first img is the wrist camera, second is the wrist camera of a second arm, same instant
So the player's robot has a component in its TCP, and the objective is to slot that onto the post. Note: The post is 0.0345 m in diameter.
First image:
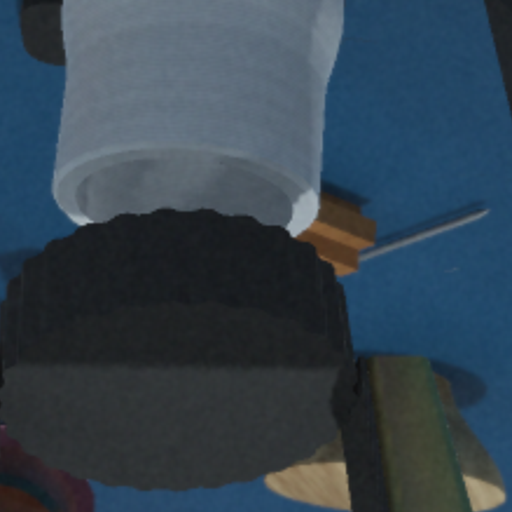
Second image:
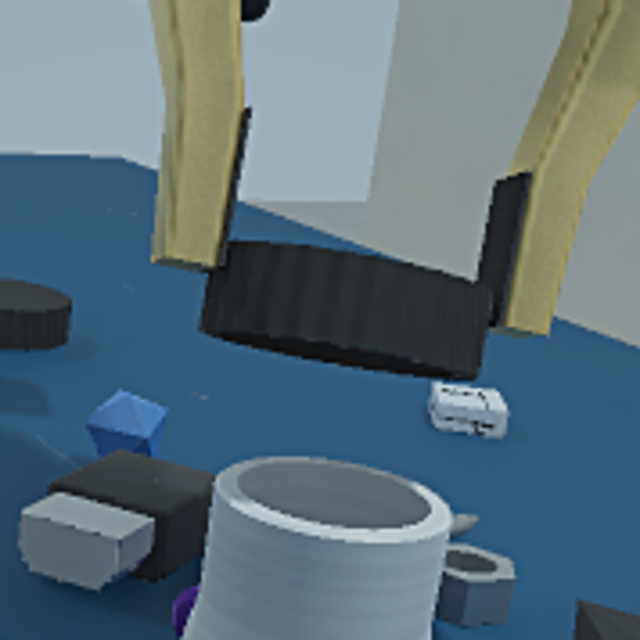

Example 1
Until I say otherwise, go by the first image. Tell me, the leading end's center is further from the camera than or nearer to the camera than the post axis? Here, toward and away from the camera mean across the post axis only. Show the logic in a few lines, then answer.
The first image: leading end at (170, 319), post at (182, 207)
The second image: leading end at (337, 355), post at (334, 494)
Let g be the gap along the axis, d the offset away from the first image's camera, and s the offset to the right in the first image
s ≈ -0.2 mm
In the first image it looks 13.3 mm out along the axis: 0.91 g + 0.41 d = 13.3
In the second image it looks 19.7 mm out along the axis: 0.95 g - 0.29 d + 0.1 s = 19.7
Solving: g = 18.3 mm, d = -8.1 mm
Final answer: nearer

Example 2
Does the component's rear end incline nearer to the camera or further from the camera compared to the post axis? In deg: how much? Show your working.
If it were straight, the component would be seen about 71° from end-on
It's seen about 55° from end-on
Its rear end leans 71 - 55 = 16° nearer to the camera, so its leading end points further from the camera
Final answer: 16 deg nearer

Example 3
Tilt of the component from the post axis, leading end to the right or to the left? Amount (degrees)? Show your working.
Leading end at (170, 319)
10 mm back along its center line: (174, 390)
If it were straight, that would be at (163, 400)
The difference has a component of 10.0 px to the right
At about 8.7 px/mm, that's 10.0 / 8.7 = 1.1 mm
Its rear end leans asin(1.1 / 10) = 6° that way, so its leading end points to the left
Final answer: 6 deg left
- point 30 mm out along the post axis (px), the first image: (161, 431)
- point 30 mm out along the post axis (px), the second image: (368, 288)
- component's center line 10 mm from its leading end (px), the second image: (350, 286)
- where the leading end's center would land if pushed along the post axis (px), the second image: (317, 475)
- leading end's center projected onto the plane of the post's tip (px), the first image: (183, 180)
